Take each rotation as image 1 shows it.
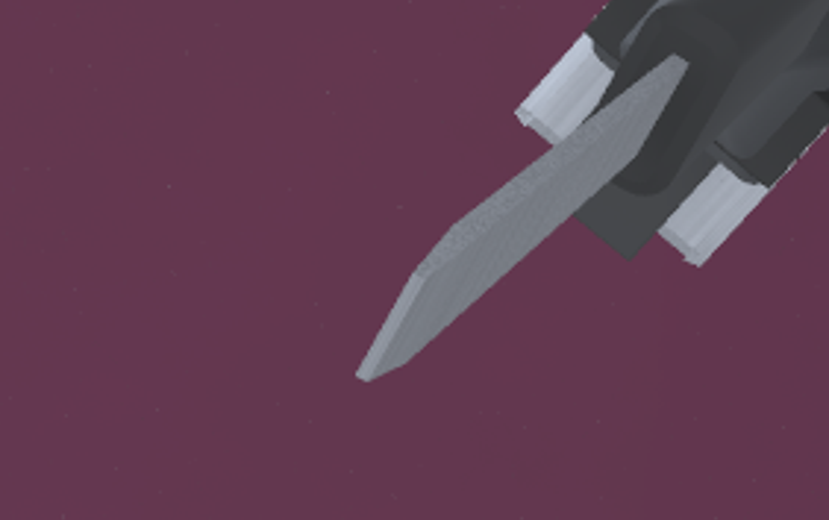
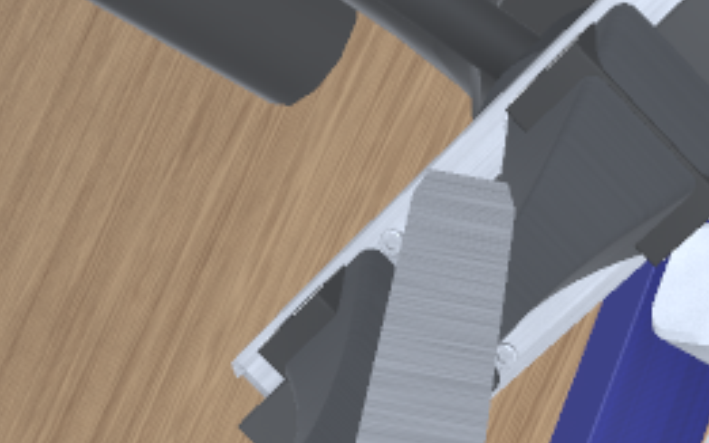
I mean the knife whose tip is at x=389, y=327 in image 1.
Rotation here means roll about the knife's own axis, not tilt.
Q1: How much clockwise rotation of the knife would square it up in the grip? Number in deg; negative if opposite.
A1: 10

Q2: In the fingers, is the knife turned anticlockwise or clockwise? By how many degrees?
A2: anticlockwise, 10 degrees
